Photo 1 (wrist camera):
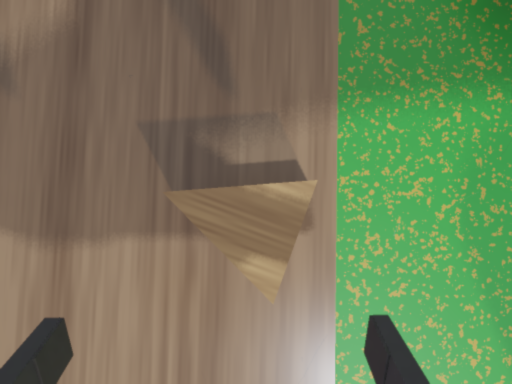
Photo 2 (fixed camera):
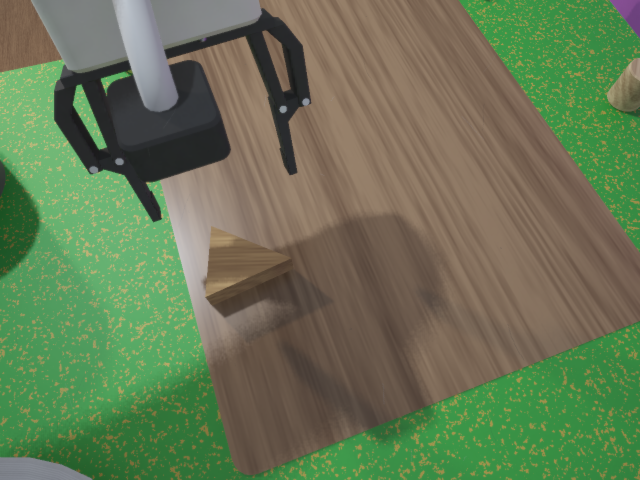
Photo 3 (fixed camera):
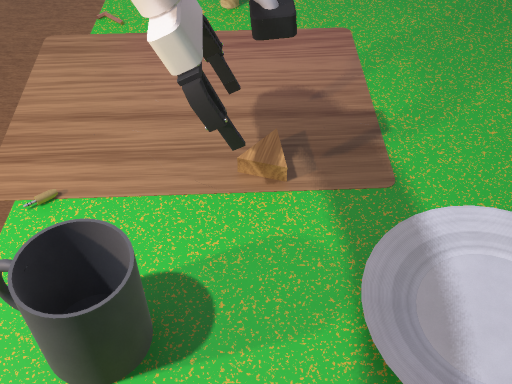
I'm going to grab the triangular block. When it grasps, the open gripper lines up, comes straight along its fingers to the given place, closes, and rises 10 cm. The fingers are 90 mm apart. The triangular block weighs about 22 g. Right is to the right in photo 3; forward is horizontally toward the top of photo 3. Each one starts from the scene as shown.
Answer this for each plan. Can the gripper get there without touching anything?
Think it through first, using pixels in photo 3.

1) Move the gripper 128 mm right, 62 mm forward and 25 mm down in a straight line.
Path of the gripper's tip: (236, 116) to (348, 100)
Height above the table: 63 mm to 38 mm
Nothing is in the way.
Answer: Yes.

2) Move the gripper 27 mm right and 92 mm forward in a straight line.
Path of the gripper's tip: (236, 116) to (261, 68)
Height above the table: 63 mm to 63 mm
Nothing is in the way.
Answer: Yes.

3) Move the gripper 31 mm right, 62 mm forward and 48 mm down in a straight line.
Path of the gripper's tip: (236, 116) to (265, 116)
Height above the table: 63 mm to 14 mm
After 68 mm, a finger hits the triangular block at (257, 146).
Answer: No.

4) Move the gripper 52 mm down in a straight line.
Path of the gripper's tip: (236, 116) to (238, 153)
Height above the table: 63 mm to 10 mm
Nothing is in the way.
Answer: Yes.
